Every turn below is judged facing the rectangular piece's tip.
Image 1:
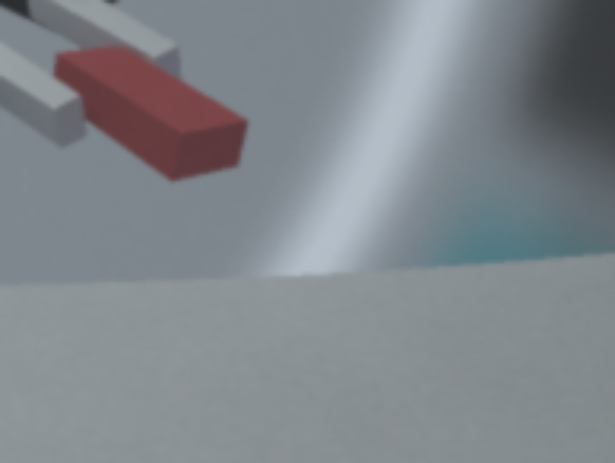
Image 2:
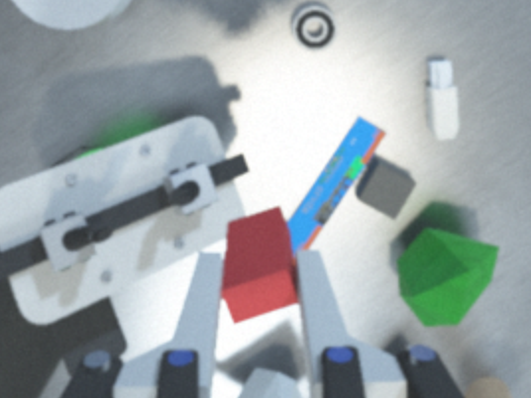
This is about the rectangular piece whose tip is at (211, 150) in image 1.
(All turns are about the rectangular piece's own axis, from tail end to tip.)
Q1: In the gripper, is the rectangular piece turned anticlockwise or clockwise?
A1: clockwise
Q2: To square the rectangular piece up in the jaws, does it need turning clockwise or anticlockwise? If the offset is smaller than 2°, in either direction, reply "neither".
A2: anticlockwise
